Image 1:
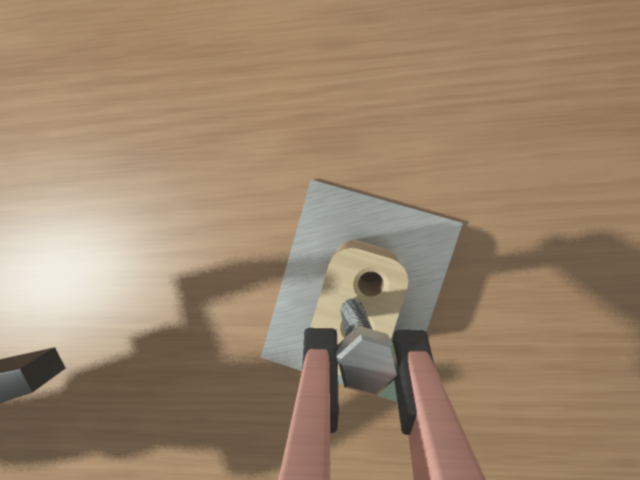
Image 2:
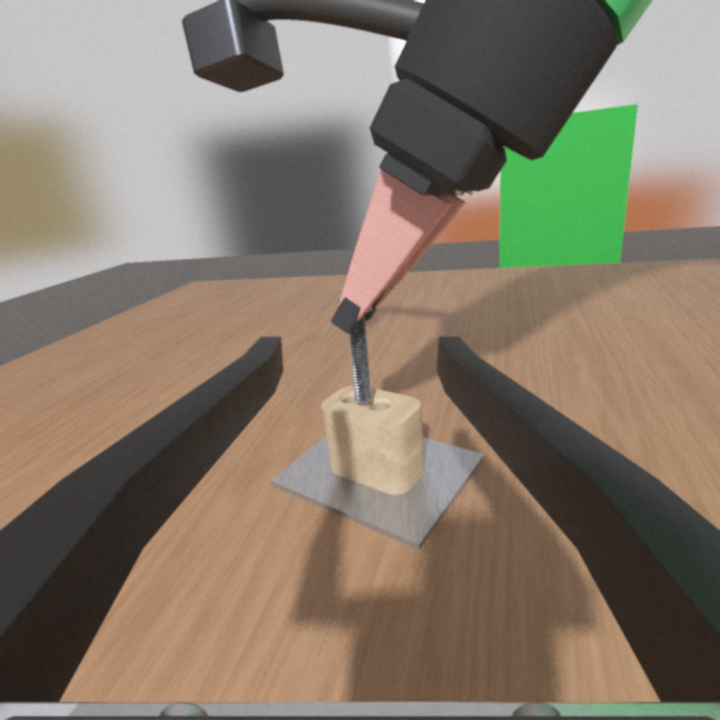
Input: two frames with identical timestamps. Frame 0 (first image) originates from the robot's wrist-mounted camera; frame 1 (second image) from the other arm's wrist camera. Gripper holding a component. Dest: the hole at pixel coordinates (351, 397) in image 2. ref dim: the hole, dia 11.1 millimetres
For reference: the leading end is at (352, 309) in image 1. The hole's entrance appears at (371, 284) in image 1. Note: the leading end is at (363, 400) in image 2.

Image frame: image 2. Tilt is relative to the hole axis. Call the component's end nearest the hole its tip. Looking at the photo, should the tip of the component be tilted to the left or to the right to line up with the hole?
To the right.
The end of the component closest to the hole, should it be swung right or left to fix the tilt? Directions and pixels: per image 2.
It should be swung right.
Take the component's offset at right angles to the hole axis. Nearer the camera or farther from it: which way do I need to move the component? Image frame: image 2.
Farther from it.
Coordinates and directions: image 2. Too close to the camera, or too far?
Too close.
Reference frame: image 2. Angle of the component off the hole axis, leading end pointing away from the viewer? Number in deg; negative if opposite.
-5
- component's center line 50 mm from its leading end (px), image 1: (364, 352)
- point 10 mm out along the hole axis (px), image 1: (371, 289)
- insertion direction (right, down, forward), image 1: [0.11, -0.10, 0.99]
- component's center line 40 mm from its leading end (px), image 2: (357, 333)
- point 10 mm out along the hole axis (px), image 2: (349, 382)
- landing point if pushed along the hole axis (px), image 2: (363, 405)
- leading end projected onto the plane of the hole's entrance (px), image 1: (352, 307)
